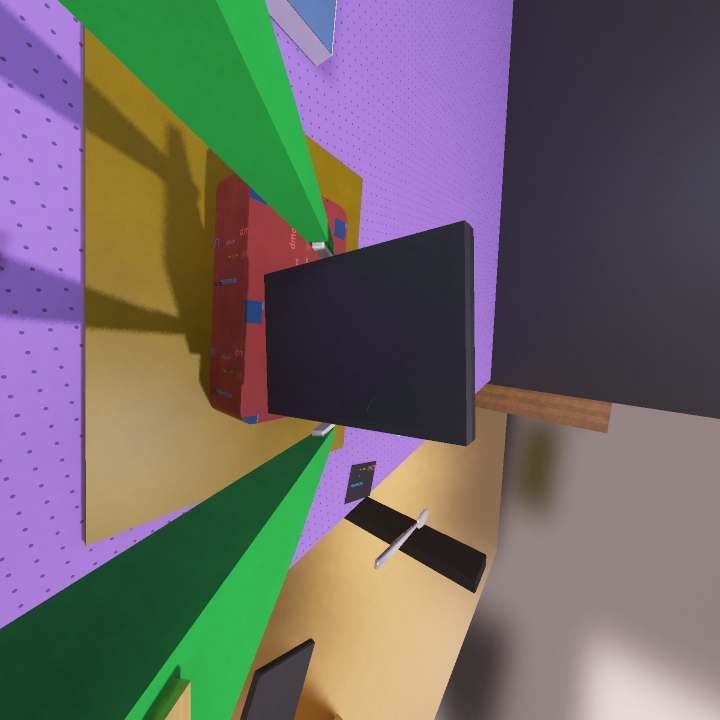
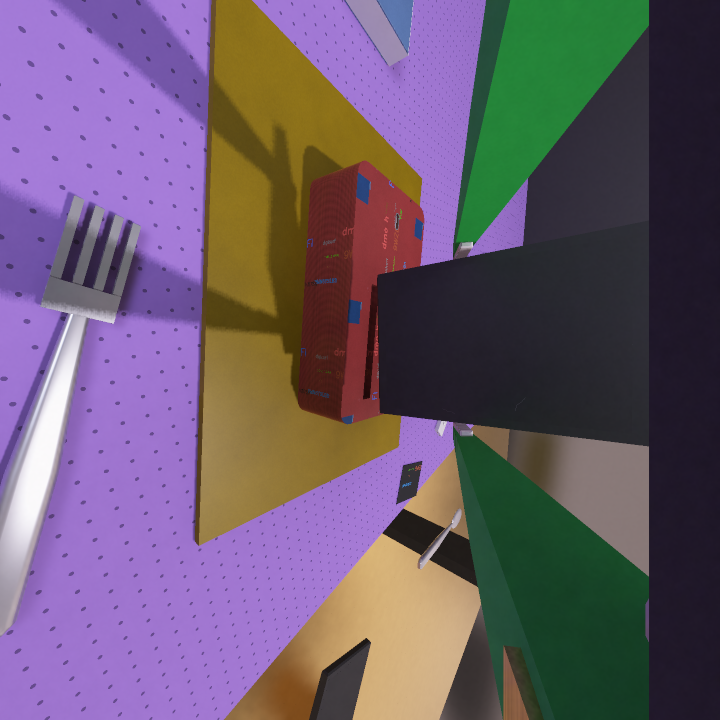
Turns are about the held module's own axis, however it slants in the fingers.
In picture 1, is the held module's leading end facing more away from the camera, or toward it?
Away

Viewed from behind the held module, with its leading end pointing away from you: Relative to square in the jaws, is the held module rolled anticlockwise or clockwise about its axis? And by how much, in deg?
Anticlockwise, 2°

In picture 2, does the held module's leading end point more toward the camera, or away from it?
Away

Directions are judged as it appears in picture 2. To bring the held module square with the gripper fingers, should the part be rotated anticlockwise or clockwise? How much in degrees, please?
Clockwise, 2°
